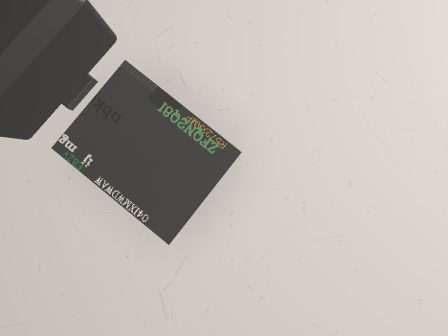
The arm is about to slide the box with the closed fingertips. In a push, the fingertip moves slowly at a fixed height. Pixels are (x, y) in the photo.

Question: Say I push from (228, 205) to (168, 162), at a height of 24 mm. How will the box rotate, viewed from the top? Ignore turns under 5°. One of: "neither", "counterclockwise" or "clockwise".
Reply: neither
